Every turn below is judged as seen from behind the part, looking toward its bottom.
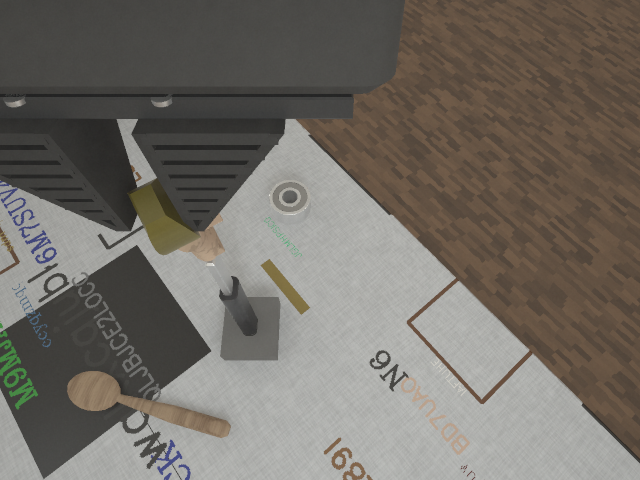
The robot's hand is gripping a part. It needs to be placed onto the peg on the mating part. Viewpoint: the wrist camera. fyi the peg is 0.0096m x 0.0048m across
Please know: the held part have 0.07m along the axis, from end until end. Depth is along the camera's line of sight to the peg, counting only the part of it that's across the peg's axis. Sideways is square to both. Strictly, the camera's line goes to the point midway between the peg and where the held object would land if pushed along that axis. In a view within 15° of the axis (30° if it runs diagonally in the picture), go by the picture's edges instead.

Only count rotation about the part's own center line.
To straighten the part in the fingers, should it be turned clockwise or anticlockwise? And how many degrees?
clockwise, 28 degrees
